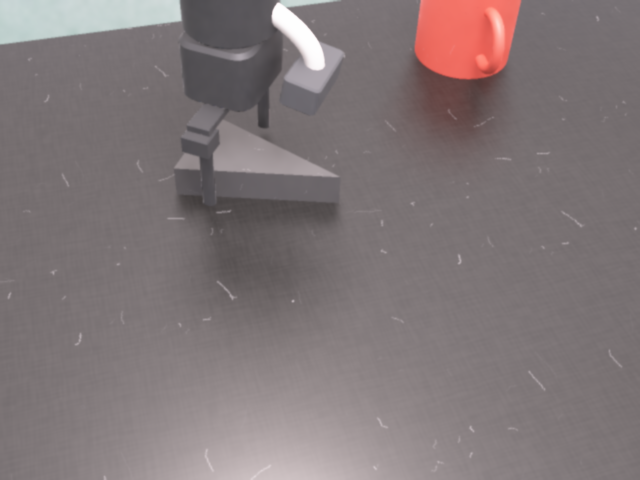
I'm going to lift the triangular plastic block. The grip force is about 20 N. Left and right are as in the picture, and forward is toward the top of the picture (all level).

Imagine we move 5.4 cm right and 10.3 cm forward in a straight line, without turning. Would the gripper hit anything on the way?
Yes.
